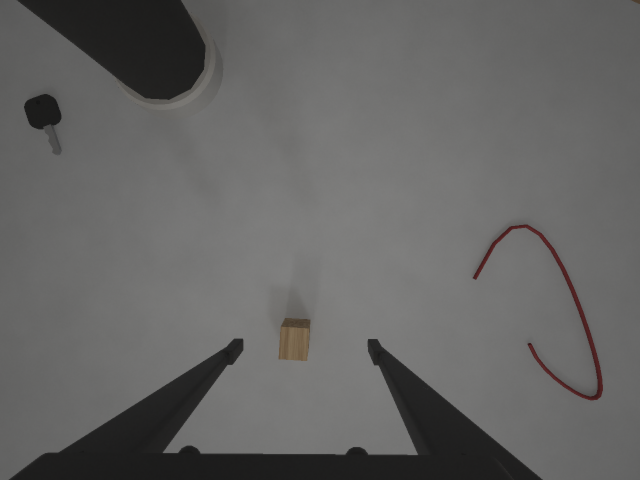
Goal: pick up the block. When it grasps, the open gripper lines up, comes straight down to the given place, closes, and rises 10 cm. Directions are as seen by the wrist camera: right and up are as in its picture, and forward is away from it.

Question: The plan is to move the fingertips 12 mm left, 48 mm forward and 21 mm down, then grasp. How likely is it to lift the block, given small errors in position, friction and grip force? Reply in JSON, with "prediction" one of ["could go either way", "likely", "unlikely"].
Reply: {"prediction": "unlikely"}

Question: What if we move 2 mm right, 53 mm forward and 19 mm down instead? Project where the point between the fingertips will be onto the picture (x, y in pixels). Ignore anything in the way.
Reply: [311, 342]

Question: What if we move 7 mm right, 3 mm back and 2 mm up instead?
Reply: [317, 344]

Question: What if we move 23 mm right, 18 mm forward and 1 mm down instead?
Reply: [341, 335]

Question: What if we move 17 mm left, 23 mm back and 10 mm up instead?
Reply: [269, 342]

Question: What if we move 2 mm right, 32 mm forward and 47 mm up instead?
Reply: [310, 261]

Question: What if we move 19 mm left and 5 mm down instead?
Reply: [273, 353]

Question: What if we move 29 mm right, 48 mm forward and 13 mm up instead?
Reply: [345, 304]
